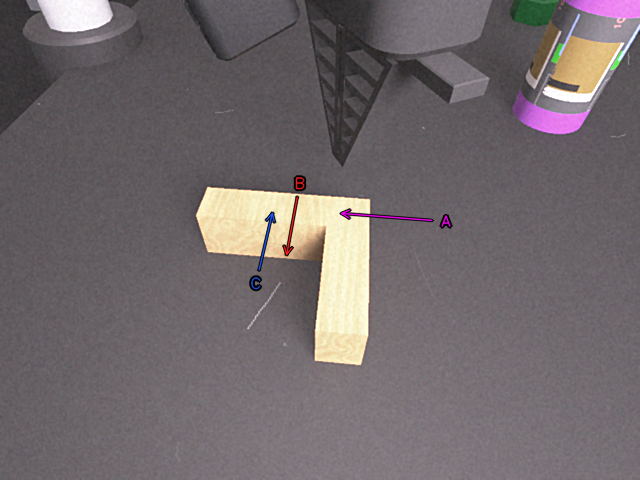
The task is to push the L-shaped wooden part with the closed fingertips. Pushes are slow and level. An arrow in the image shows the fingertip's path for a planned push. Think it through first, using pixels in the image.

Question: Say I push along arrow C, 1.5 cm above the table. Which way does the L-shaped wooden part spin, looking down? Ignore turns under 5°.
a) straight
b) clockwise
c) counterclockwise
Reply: Center of mass: (307, 250)
Path: (259, 270) to (272, 213)
Looking along the push, its line passes 2.0 cm left of the center of mass.
Pushing on the left turns it clockwise.
Answer: b
